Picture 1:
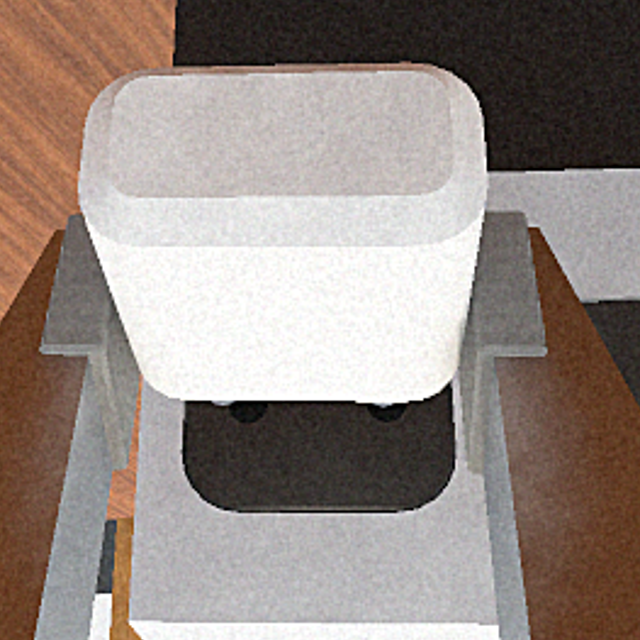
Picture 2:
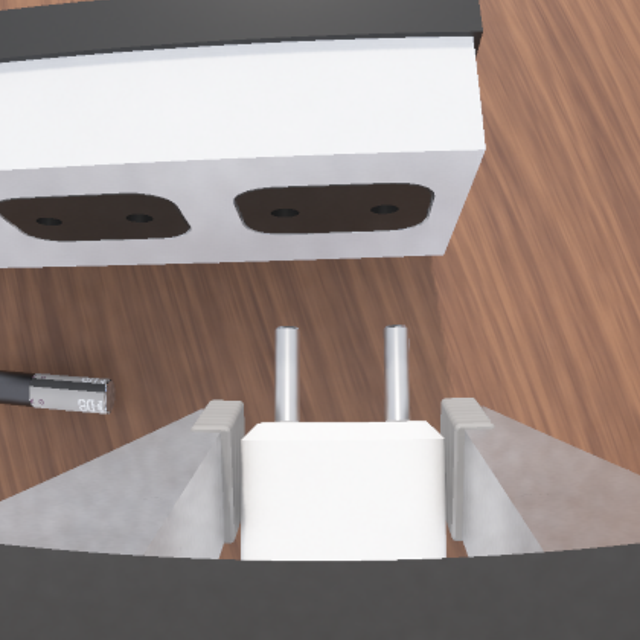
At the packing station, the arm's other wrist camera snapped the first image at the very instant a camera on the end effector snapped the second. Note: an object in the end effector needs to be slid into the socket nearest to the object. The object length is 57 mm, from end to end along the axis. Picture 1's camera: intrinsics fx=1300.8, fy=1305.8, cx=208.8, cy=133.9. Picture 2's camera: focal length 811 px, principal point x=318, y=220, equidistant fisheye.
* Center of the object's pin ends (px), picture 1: x=302, y=389
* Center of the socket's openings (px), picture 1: x=316, y=403
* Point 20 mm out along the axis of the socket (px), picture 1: x=309, y=348
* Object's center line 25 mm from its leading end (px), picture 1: x=294, y=299
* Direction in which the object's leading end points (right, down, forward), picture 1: [0.10, 0.54, 0.84]
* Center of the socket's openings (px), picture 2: x=334, y=211
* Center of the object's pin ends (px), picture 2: x=341, y=327
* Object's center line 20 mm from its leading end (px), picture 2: x=342, y=441
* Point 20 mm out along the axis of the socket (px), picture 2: x=337, y=314
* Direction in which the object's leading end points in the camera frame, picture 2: [0.00, -0.96, 0.28]
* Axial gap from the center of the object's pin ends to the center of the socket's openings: 23 mm
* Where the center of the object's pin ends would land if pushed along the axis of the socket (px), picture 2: x=337, y=199
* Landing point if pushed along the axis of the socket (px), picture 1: x=312, y=450

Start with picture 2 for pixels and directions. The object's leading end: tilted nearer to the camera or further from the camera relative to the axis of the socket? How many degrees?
1° nearer

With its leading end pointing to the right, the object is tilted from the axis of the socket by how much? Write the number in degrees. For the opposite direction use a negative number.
1

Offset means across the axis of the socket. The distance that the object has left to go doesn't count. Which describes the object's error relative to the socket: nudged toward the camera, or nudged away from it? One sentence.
It's nudged toward the camera.

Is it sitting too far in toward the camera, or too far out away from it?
Too far in toward the camera

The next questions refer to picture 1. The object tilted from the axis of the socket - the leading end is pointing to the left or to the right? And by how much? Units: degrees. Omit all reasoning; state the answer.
1° left
